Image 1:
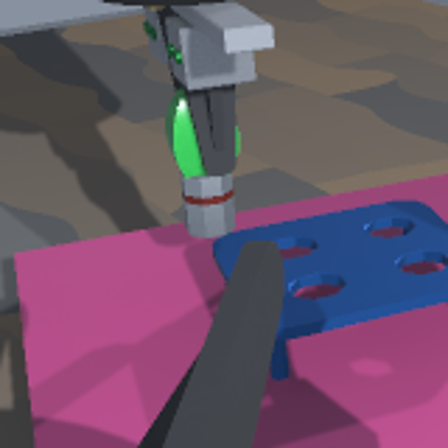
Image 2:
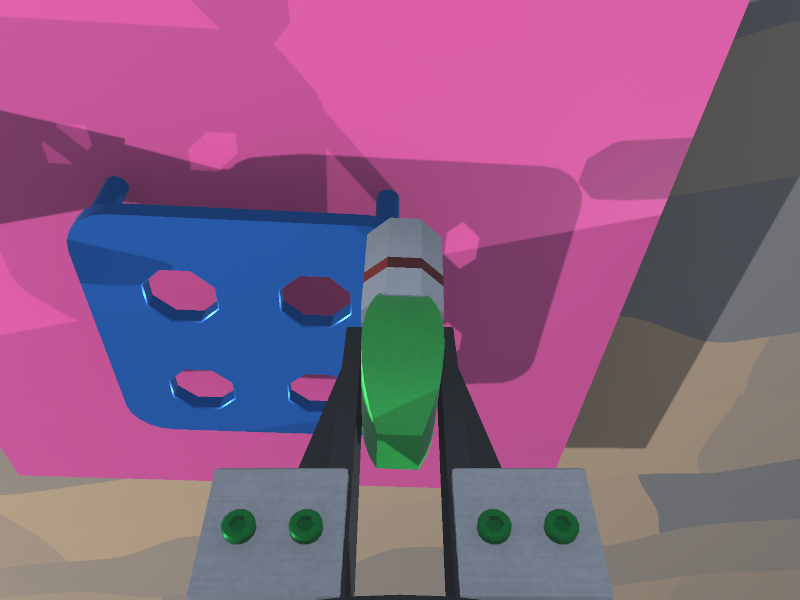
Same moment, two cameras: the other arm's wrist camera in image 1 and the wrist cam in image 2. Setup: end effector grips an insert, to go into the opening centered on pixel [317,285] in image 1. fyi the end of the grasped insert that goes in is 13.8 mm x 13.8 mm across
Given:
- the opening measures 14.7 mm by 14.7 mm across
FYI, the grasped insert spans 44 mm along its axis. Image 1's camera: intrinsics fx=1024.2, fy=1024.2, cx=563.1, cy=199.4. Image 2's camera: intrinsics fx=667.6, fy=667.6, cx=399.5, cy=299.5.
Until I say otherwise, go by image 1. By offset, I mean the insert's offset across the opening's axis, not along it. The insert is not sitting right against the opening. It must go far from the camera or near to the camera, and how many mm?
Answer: Near to the camera, by 41.5 mm.
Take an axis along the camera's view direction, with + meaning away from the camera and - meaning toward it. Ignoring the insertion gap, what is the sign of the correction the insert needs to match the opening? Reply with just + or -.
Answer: -
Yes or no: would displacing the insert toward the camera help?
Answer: Yes
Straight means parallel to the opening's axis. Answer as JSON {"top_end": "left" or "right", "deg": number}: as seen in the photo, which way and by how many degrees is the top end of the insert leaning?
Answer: {"top_end": "right", "deg": 3}
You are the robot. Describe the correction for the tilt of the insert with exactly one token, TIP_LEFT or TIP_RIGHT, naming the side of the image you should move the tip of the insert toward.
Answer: TIP_RIGHT
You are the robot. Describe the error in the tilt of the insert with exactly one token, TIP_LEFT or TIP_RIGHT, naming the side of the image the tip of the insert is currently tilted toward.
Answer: TIP_LEFT
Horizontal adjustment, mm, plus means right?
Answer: 27.8 mm
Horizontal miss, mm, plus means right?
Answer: -27.8 mm
